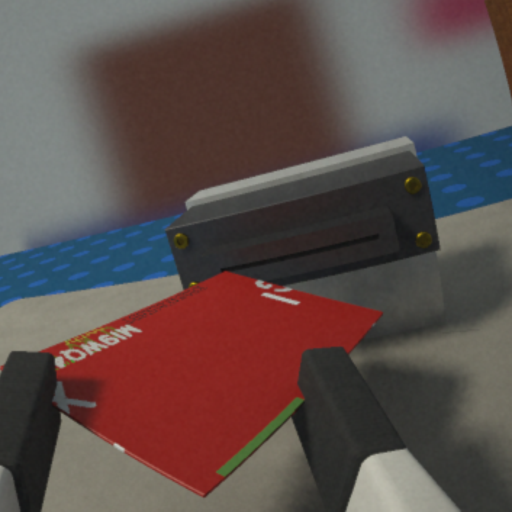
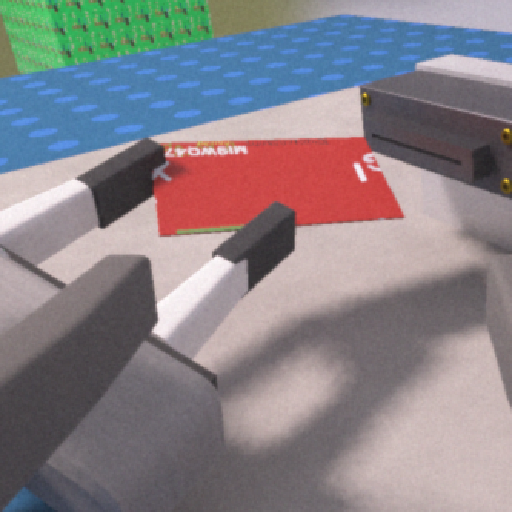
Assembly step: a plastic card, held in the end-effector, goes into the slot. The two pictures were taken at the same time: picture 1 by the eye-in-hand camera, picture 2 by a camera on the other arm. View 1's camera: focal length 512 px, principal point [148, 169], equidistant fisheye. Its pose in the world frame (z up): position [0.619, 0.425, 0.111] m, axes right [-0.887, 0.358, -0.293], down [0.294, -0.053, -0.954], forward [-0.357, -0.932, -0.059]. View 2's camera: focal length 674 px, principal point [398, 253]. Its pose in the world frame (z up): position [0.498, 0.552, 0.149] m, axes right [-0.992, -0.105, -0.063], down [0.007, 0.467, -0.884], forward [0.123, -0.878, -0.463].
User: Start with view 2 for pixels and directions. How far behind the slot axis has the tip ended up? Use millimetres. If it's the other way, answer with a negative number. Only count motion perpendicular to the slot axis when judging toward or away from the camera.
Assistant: 2.4

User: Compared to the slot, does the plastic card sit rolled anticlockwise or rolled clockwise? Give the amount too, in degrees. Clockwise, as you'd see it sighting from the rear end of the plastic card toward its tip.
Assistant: 19° clockwise

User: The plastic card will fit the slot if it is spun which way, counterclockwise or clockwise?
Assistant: counterclockwise

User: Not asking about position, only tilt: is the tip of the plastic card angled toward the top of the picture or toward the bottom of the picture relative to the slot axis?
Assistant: down

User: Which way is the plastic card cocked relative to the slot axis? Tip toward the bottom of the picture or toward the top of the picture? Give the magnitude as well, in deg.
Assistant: 15° down

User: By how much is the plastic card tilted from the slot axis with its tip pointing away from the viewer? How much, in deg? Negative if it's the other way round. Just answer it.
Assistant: -14

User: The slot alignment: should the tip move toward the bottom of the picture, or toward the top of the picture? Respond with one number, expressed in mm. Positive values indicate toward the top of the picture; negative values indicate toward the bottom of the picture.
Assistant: 6.0
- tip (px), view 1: [299, 292]
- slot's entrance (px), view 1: [298, 255]
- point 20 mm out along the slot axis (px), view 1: [292, 277]
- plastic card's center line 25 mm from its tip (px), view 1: [258, 320]
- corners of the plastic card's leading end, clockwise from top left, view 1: [229, 272], [379, 310], [378, 313], [229, 274]
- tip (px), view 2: [383, 174]
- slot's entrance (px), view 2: [413, 148]
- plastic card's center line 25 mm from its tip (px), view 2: [322, 178]
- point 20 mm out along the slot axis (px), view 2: [375, 161]
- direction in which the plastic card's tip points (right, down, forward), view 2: [0.93, -0.09, 0.35]
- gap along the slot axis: 16.7 mm
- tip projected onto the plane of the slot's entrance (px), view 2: [415, 163]
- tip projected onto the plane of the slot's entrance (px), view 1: [303, 272]

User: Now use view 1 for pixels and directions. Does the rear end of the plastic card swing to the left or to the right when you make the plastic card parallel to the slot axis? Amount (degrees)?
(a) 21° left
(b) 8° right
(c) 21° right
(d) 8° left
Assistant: c

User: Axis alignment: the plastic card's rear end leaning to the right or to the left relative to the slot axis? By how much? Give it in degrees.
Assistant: 21° left
